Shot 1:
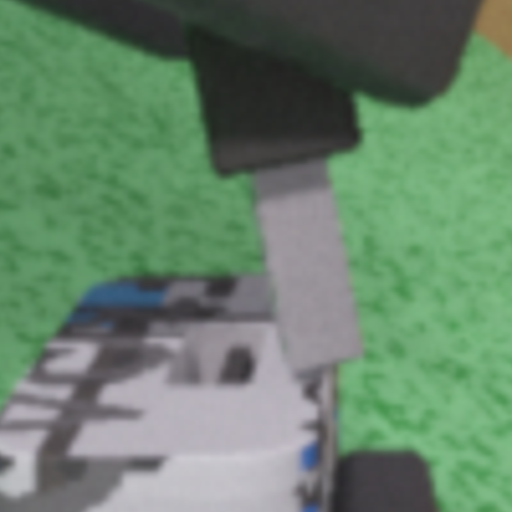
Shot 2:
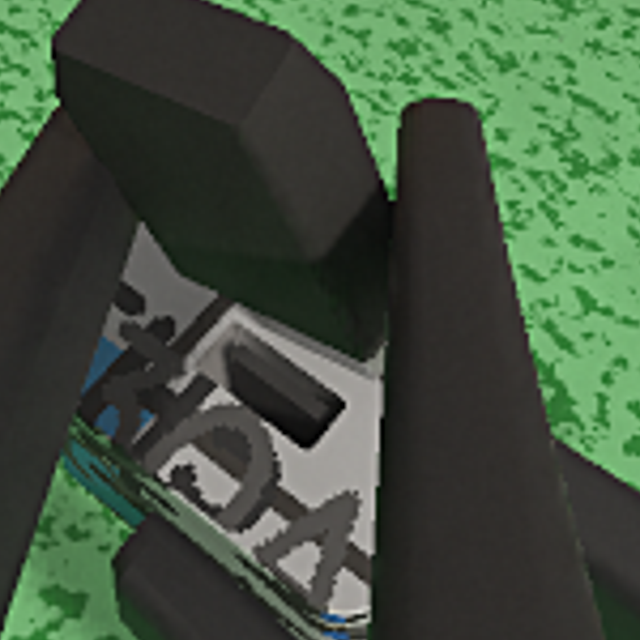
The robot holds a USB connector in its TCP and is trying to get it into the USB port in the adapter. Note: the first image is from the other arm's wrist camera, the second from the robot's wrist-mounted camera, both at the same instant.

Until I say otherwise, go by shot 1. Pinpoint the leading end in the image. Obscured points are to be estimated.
(319, 346)
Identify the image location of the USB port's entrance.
(218, 354)
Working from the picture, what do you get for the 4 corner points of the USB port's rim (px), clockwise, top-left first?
(188, 326), (268, 326), (251, 385), (161, 385)
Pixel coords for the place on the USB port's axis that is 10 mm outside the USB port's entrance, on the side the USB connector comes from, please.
(216, 193)
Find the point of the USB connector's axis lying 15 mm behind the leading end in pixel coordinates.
(271, 101)
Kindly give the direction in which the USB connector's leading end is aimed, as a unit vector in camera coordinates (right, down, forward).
[0.19, 0.98, 0.06]
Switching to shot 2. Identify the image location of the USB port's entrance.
(270, 384)
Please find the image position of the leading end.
(329, 330)
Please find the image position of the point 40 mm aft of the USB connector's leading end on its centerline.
(197, 90)
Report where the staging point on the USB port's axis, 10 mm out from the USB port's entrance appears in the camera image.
(259, 322)
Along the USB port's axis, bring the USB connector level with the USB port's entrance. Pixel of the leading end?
(330, 335)
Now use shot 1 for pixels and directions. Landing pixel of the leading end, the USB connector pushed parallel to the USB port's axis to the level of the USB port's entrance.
(319, 360)
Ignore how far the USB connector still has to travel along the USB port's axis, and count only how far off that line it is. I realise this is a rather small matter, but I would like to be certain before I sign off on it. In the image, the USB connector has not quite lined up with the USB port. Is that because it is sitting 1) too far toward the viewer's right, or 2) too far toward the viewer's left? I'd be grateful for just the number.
1
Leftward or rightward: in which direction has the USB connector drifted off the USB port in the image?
Rightward
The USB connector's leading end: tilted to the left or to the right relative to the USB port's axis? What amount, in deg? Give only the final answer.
right, 10 degrees
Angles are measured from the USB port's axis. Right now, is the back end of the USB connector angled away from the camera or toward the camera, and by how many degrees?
Away from the camera, 4 degrees
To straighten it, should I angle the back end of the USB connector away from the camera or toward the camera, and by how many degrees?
Toward the camera, 4 degrees
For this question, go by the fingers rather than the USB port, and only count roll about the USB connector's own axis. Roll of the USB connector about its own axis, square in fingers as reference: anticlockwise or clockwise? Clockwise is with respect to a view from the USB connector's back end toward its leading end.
clockwise
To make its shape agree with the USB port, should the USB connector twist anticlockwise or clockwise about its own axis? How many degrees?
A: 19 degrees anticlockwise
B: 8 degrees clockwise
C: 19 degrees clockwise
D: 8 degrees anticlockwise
B
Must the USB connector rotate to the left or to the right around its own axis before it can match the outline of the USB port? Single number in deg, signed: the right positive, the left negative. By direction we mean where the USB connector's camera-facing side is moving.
-8
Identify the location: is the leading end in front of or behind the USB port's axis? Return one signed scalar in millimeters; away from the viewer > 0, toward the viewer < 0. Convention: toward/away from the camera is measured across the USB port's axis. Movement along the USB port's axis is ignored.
-1.8
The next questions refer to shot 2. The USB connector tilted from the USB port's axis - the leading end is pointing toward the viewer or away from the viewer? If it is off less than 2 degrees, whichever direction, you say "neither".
away
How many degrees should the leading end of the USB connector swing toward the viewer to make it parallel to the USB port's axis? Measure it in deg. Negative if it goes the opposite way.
+5
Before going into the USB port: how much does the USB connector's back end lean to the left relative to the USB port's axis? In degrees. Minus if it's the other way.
+10
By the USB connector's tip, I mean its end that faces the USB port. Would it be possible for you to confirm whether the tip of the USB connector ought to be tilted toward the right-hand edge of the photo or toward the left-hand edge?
It ought to be tilted toward the left-hand edge.
